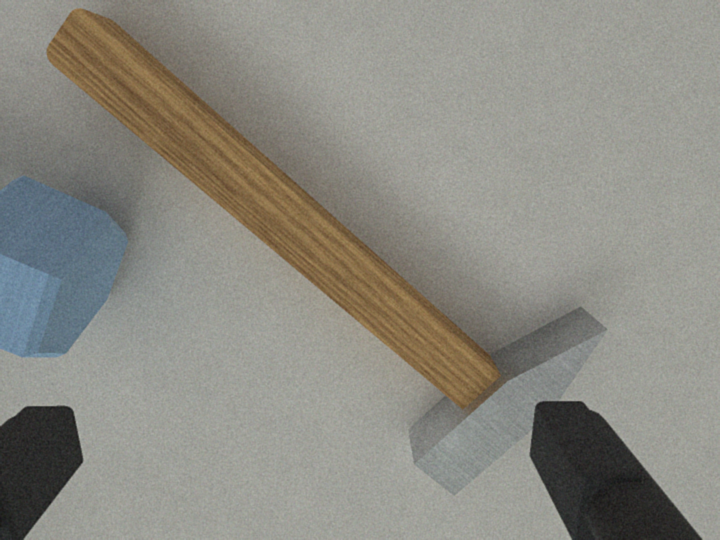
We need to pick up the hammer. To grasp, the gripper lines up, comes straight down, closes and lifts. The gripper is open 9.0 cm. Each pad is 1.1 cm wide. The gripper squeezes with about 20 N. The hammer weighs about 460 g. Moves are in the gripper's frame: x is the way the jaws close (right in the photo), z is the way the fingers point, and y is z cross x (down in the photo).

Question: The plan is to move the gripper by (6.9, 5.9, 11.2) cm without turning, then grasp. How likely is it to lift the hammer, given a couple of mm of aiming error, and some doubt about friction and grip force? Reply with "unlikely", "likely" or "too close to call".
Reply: likely

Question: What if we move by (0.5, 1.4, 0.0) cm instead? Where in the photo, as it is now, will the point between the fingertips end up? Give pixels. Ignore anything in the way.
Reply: (333, 491)

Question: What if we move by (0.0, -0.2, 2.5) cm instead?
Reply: (315, 364)

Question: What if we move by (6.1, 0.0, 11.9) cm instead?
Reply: (476, 260)
